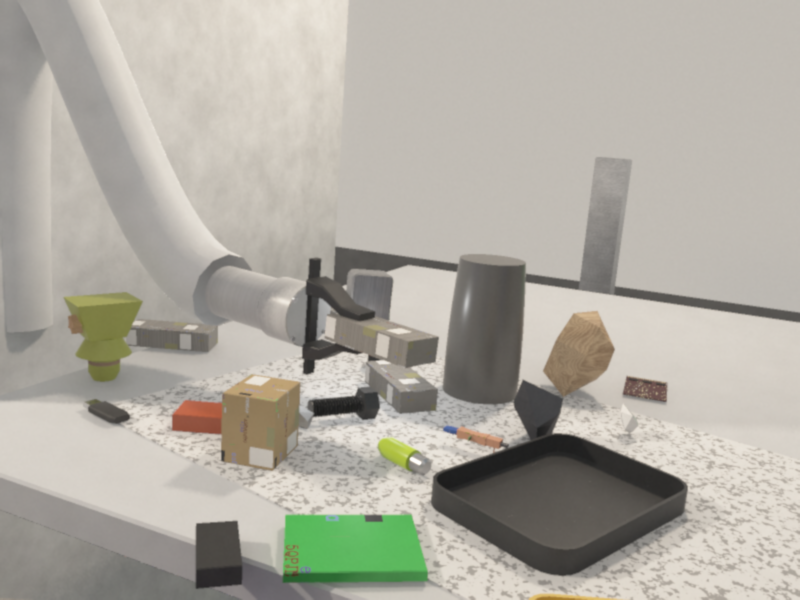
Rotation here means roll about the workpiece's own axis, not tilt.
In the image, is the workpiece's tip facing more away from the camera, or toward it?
toward
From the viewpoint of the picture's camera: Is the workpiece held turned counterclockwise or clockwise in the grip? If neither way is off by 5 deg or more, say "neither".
neither
